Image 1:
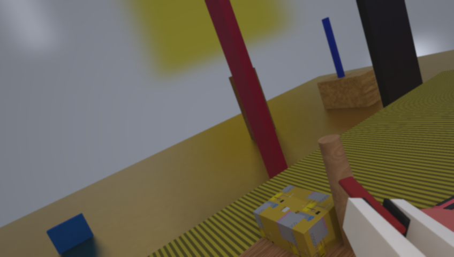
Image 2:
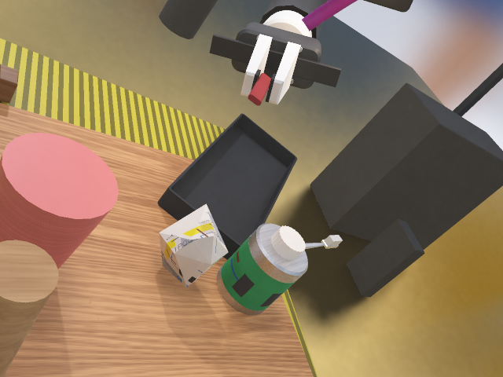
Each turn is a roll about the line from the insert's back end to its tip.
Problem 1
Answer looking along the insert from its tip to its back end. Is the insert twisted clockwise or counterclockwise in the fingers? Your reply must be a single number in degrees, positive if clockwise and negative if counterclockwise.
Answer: 23
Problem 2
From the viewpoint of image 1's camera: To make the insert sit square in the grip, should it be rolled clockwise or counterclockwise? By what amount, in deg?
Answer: Clockwise, 23 degrees
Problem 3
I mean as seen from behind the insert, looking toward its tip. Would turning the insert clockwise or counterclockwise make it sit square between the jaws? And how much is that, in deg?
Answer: Clockwise, 23 degrees
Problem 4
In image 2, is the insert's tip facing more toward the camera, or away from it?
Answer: Toward
